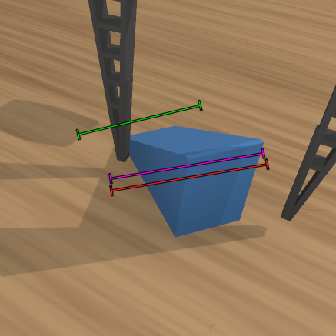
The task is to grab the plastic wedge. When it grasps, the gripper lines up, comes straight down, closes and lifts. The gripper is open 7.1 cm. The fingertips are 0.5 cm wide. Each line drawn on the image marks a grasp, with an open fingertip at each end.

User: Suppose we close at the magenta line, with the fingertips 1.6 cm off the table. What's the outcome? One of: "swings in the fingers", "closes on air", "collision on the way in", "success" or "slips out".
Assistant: success
